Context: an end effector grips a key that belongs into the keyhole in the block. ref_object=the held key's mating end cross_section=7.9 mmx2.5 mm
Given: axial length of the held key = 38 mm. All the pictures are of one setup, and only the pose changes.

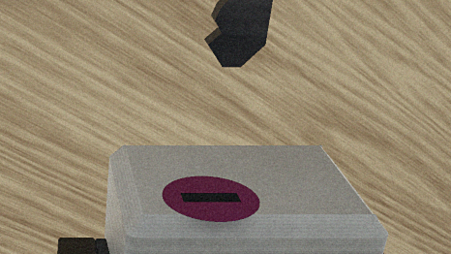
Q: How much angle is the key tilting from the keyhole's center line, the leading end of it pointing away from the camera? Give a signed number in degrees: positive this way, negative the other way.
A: 0
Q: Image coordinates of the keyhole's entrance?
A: (210, 197)
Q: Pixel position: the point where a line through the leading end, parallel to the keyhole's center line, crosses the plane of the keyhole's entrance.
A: (210, 197)

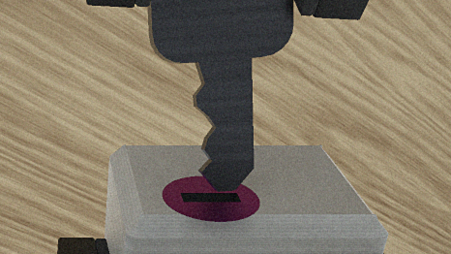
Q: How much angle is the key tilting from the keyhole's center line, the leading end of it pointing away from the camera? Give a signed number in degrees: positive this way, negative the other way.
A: -19
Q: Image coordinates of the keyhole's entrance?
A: (210, 197)
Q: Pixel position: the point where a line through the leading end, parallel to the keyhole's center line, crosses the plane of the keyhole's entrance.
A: (223, 197)

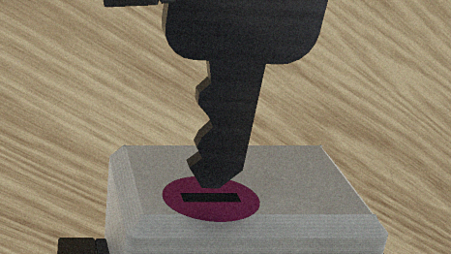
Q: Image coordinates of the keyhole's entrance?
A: (210, 197)
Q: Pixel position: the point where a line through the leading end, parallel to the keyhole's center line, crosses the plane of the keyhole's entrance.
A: (205, 204)

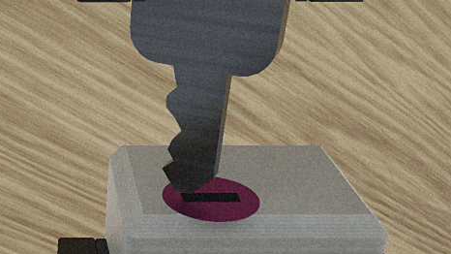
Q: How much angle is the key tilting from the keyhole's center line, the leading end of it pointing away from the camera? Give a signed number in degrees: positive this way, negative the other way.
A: 0
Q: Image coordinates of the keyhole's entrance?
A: (210, 197)
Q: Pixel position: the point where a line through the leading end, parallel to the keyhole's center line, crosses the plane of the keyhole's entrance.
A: (184, 198)

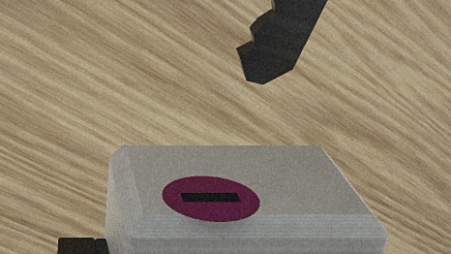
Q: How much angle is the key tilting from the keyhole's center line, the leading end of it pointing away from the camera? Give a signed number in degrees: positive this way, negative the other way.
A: 3
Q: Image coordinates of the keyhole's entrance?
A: (210, 197)
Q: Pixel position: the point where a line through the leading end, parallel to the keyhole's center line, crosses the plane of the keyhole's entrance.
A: (233, 198)

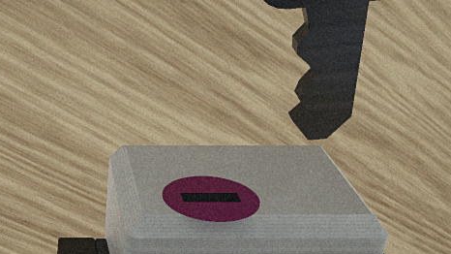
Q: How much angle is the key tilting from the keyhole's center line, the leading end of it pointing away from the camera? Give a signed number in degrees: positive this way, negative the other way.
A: 6
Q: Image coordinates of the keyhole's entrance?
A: (210, 197)
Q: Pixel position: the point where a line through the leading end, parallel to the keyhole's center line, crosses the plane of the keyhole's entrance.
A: (298, 211)

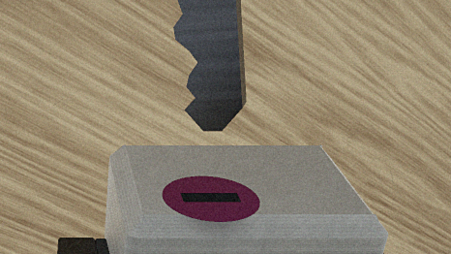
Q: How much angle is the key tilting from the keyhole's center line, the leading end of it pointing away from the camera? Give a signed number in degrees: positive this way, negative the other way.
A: -2
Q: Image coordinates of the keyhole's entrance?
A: (210, 197)
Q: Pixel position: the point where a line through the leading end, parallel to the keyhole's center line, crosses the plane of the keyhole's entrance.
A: (202, 216)

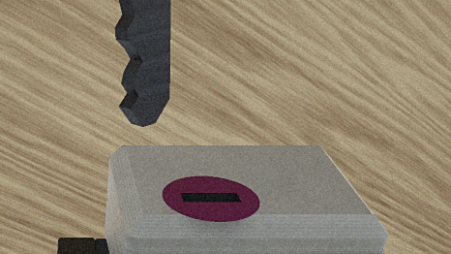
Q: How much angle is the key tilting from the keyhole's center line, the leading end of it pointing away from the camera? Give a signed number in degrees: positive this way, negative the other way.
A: -6
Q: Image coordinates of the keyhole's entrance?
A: (210, 197)
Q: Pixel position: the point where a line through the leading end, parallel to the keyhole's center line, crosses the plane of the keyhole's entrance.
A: (137, 188)
